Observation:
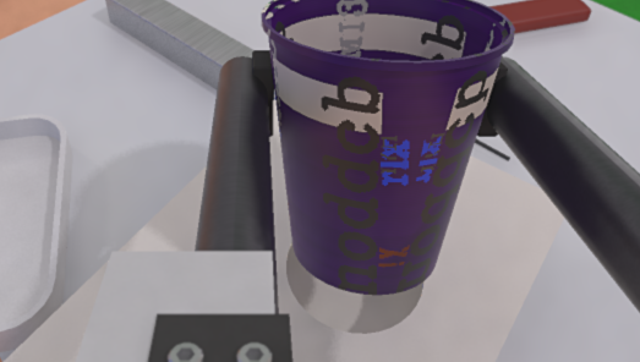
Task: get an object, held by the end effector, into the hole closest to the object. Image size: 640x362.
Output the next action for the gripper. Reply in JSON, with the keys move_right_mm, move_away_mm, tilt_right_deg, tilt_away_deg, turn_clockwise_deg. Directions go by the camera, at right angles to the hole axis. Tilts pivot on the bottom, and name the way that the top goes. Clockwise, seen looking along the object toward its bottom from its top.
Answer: {"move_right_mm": -1.8, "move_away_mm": 8.8, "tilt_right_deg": 3, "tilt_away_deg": -19, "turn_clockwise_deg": 0}
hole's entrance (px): (354, 267)
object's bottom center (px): (363, 244)
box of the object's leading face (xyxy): [292, 203, 436, 295]
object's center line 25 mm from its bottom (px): (370, 172)
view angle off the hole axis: 32 degrees
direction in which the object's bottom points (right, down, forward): [-0.01, 0.92, 0.39]
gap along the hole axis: 27.1 mm
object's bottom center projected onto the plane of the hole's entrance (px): (356, 292)
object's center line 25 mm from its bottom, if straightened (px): (371, 192)
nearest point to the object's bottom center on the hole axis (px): (361, 219)
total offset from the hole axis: 9.0 mm
